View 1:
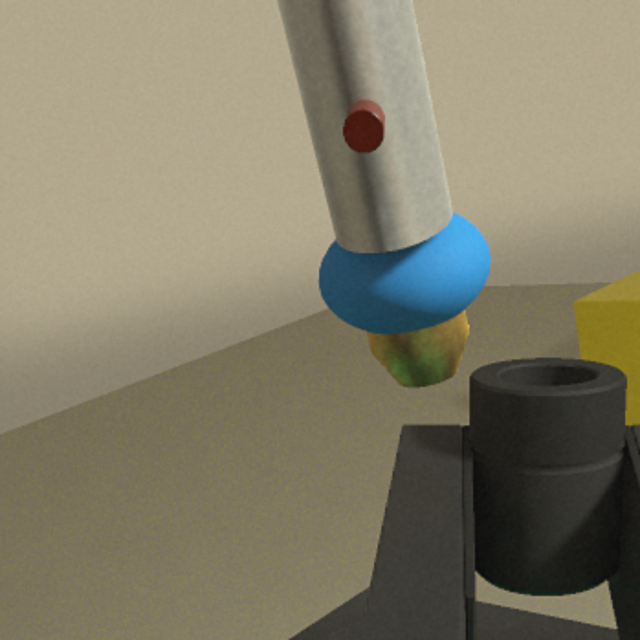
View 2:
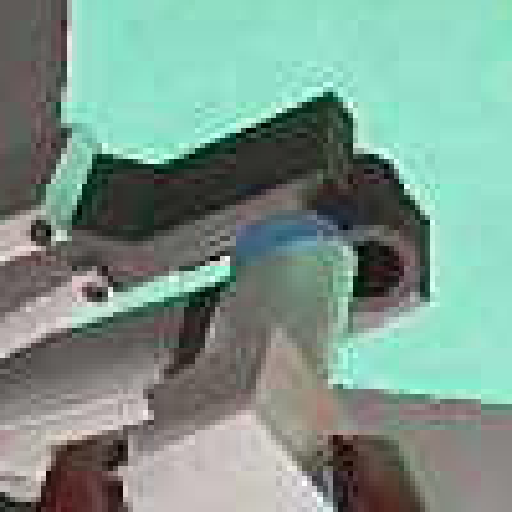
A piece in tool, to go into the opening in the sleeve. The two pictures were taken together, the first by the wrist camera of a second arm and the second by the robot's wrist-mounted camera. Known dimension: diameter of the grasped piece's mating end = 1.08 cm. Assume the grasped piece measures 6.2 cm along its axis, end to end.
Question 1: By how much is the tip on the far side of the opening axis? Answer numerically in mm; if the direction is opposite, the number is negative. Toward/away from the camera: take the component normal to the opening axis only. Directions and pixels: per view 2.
-11
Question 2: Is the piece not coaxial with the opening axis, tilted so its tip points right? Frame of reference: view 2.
yes
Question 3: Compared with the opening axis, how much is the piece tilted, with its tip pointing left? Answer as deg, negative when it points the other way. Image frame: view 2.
-11
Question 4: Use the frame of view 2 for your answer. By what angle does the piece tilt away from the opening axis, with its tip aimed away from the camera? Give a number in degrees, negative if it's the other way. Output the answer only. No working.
6
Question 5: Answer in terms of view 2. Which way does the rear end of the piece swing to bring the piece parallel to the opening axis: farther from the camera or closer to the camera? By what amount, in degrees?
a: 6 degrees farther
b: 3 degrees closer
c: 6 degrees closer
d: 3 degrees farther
a
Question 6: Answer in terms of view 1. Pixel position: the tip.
(427, 375)
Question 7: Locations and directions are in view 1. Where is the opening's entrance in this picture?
(547, 373)
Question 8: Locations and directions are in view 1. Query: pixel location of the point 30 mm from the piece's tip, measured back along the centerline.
(363, 84)
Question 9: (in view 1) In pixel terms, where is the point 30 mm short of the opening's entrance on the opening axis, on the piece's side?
(552, 84)
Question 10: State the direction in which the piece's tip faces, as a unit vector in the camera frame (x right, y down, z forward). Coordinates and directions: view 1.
[0.19, 0.85, 0.48]
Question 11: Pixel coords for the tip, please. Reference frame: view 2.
(304, 227)
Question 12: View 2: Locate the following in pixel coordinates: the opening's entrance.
(368, 270)
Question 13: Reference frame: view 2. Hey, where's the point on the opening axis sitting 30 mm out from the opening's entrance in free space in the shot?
(391, 395)
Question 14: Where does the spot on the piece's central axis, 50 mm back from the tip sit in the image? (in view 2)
(243, 430)
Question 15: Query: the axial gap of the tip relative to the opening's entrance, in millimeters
1 mm
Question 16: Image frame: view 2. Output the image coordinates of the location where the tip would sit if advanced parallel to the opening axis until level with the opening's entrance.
(303, 224)
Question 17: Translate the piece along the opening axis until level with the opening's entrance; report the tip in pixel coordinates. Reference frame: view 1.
(427, 383)
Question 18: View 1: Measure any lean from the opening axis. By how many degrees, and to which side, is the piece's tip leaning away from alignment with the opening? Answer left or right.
10 degrees, right
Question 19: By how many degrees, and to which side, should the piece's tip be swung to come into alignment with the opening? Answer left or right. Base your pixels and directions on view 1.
10 degrees, left
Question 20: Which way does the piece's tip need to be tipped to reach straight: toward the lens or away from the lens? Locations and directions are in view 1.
Toward the lens, by 8°.
